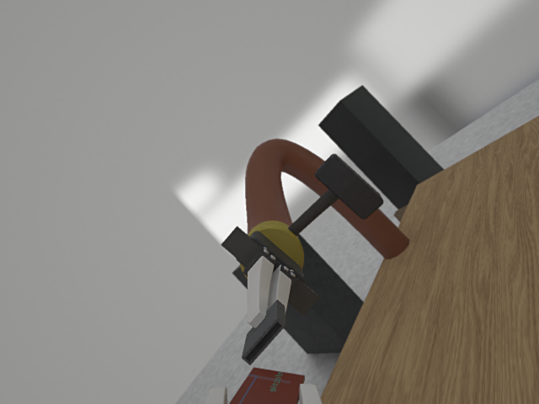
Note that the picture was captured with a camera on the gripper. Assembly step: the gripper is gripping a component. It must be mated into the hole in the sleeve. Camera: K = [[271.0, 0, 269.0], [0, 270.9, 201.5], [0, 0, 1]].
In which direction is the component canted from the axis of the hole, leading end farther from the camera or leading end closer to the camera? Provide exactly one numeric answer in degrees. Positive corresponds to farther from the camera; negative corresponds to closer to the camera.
+6
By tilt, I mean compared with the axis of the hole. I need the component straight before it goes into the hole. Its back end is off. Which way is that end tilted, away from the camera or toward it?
Toward the camera.
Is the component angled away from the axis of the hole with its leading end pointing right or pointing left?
right
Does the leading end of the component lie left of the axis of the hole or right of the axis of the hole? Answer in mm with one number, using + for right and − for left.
+7.8
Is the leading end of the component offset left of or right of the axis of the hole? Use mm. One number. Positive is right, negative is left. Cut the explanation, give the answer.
+7.8
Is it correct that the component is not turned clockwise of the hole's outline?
No
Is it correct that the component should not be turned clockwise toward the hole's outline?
Yes
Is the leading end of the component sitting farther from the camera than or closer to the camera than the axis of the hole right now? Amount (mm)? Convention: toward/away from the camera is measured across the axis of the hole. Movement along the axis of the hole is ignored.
6.3 mm farther
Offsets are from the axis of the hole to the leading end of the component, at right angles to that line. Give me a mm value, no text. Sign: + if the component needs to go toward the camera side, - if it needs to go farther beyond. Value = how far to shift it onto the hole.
6.3
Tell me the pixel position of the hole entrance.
(263, 342)
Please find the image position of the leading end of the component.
(278, 373)
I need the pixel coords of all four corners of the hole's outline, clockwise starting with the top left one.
(277, 321), (282, 325), (249, 362), (245, 358)
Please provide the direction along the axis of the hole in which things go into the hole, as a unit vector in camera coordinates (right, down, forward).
[0.03, -0.04, 1.00]
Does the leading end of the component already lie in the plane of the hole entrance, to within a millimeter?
no
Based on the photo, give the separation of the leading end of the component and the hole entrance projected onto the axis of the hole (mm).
13.7
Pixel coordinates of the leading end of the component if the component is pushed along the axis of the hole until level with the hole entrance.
(278, 355)
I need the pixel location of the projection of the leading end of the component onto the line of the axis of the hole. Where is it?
(261, 358)
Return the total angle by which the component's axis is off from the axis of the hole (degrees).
16
